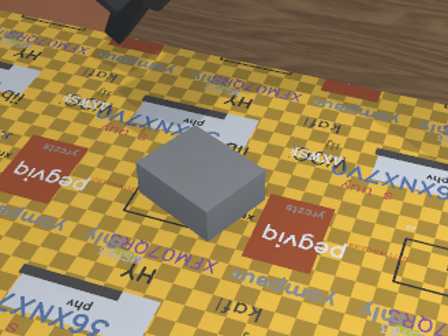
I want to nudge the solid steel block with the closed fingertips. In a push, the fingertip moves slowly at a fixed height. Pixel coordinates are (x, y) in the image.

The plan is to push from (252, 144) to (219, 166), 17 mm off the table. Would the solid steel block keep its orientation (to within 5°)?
Yes.

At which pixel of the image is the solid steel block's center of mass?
(201, 181)

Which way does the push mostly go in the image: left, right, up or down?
left
